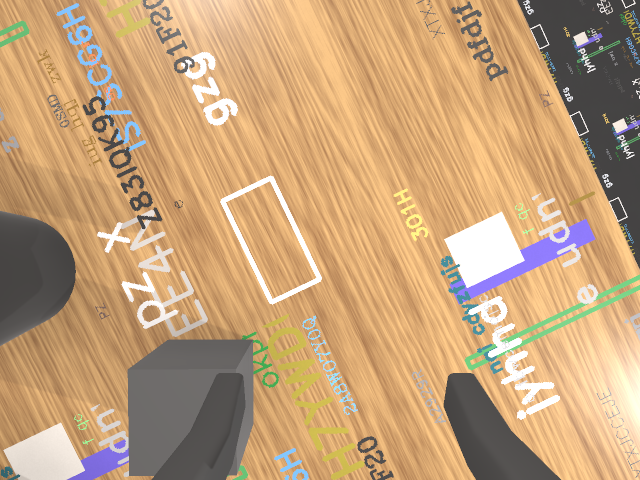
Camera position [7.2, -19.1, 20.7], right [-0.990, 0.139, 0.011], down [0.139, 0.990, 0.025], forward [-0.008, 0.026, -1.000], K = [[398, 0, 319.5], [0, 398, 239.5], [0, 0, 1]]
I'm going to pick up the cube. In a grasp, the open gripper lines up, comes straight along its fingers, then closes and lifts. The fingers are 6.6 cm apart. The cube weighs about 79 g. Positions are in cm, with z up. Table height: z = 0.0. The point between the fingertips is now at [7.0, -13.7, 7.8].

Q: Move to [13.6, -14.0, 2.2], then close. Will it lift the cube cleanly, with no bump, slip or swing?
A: Yes.

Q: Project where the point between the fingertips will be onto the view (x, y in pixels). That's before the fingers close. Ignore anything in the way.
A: [194, 358]

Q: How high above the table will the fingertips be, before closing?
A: 2.2 cm

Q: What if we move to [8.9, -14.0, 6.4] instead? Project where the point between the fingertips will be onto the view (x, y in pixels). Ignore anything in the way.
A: [290, 376]

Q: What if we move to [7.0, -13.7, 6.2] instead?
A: [342, 374]

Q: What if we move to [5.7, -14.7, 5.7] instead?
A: [371, 339]

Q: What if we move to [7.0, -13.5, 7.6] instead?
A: [345, 396]

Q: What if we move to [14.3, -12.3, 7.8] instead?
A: [131, 467]

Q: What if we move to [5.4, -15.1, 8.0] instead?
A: [390, 346]

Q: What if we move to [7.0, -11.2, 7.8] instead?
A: [355, 466]

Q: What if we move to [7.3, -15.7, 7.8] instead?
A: [327, 334]
